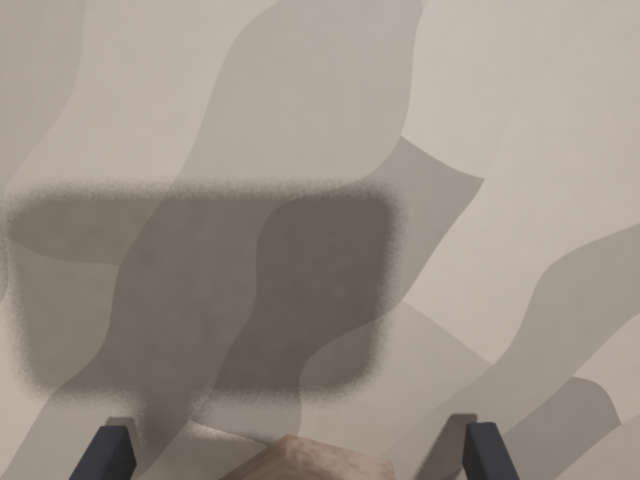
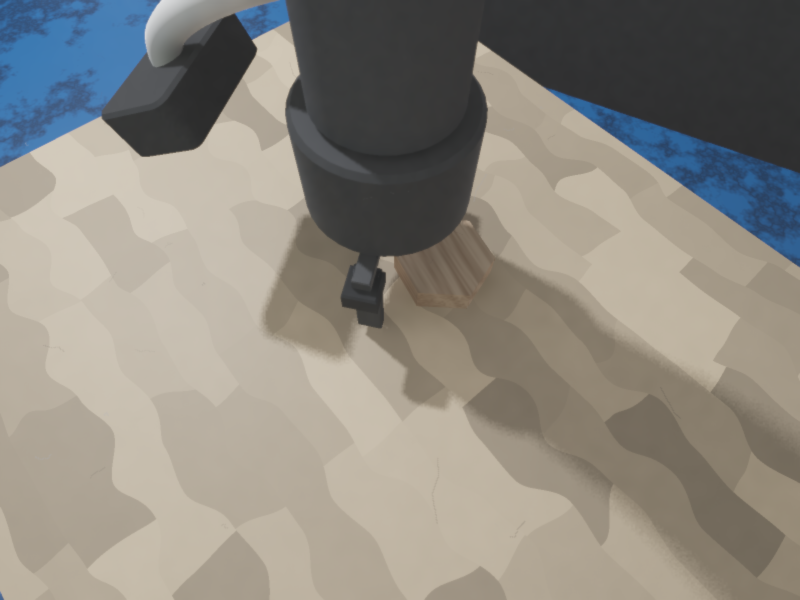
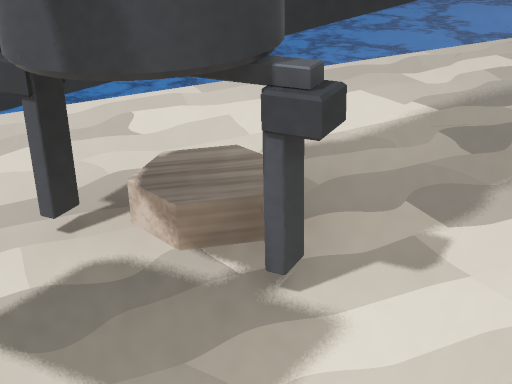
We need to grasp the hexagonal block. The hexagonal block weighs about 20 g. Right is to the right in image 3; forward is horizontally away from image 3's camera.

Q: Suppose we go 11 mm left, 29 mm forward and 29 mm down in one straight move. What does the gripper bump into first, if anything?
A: The table
